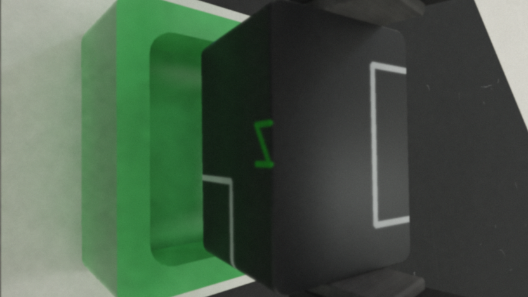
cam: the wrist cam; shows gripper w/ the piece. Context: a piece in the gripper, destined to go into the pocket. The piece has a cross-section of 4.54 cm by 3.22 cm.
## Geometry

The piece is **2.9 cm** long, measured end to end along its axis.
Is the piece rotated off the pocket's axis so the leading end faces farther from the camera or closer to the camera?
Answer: Farther

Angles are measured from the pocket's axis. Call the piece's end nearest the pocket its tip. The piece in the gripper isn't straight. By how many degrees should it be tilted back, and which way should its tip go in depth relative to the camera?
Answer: 8°, tip toward the camera

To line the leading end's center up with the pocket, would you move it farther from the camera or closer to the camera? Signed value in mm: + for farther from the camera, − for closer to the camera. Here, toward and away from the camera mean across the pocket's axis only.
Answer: -5.4

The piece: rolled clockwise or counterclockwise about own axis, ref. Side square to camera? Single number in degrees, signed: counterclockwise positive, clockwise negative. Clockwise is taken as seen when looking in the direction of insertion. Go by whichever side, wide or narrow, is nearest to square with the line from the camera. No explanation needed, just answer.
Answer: -1

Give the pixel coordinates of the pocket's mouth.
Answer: (227, 148)

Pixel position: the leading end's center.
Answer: (265, 148)

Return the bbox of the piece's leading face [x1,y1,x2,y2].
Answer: [200, 44, 318, 254]

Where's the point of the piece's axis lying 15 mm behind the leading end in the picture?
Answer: (302, 147)

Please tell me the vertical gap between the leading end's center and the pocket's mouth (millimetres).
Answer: 8.4

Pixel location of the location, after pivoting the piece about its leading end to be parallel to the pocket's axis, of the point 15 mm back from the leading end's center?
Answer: (310, 148)

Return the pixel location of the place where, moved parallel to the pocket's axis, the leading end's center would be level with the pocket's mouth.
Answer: (245, 148)
